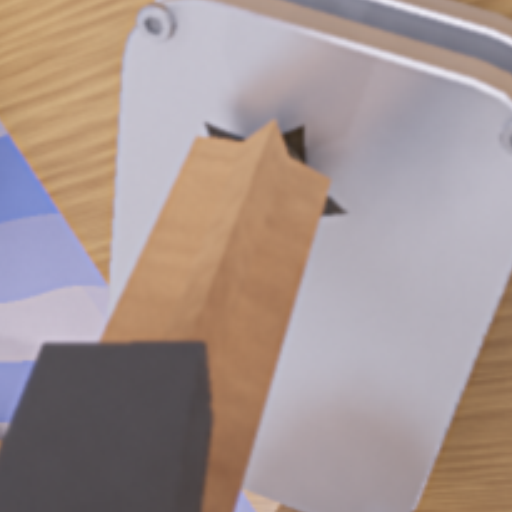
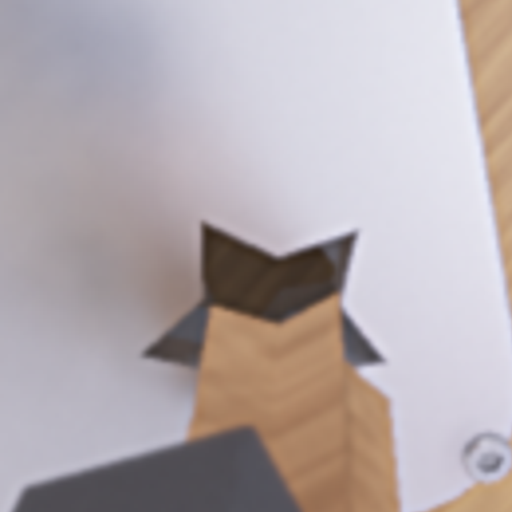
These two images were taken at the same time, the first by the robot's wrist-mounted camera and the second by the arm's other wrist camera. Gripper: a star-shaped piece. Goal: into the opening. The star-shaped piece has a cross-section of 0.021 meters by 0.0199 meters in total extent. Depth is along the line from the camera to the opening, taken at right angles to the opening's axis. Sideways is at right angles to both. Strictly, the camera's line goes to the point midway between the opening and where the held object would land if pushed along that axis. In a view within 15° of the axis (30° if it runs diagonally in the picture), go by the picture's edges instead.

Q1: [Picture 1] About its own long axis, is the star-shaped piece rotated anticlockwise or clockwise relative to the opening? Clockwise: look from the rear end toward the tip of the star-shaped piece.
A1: Anticlockwise

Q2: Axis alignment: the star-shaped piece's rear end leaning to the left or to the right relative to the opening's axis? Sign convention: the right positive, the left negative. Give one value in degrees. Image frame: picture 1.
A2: 8

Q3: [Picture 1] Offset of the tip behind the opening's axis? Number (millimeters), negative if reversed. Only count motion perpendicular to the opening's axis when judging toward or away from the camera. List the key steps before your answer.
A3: Picture 1: tip at (260, 169), opening at (264, 185)
Picture 2: tip at (286, 375), opening at (270, 323)
Let g be the gap along the axis, d the offset away from picture 1's camera, and s the offset to the right in picture 1
s ≈ -1.8 mm
In picture 1 it looks -1.8 mm out along the axis: 0.63 g + 0.78 d + 0.01 s = -1.8
In picture 2 it looks 5.7 mm out along the axis: 0.44 g - 0.85 d - 0.28 s = 5.7
Solving: g = 2.9 mm, d = -4.6 mm
Answer: -4.6

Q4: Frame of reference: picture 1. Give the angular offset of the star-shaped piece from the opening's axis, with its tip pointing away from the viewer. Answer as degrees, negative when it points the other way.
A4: -3
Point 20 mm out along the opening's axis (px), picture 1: (216, 261)
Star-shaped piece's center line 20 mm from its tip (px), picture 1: (226, 261)
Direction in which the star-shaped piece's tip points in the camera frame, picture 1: [0.21, -0.66, 0.73]
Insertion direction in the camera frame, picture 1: [0.31, -0.55, 0.77]
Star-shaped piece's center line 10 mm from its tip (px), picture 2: (284, 417)
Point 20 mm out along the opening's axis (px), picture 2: (294, 415)
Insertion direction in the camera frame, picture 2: [-0.24, -0.38, 0.89]
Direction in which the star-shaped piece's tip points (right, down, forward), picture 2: [-0.11, -0.33, 0.94]
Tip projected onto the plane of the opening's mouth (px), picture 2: (283, 362)
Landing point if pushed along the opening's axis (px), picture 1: (267, 159)
